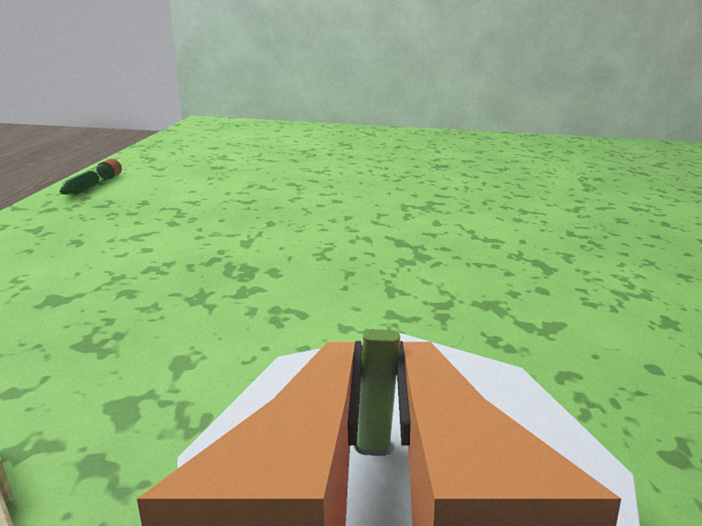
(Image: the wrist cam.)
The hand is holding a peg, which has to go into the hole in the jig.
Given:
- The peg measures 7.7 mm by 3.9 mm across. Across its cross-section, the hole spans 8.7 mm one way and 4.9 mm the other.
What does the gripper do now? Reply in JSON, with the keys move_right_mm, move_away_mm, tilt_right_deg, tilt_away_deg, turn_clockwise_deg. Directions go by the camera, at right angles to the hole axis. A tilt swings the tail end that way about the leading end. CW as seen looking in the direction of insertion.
{"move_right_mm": 0.2, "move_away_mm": -0.3, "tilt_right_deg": 0, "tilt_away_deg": 0, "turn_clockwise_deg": 0}
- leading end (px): [373, 443]
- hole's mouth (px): [374, 445]
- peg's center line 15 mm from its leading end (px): [377, 392]
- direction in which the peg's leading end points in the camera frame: [-0.06, 0.92, 0.39]
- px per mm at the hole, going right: 4.4
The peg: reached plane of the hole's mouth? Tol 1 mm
yes
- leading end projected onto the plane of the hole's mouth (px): [373, 444]
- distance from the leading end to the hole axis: 0 mm
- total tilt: 0 deg
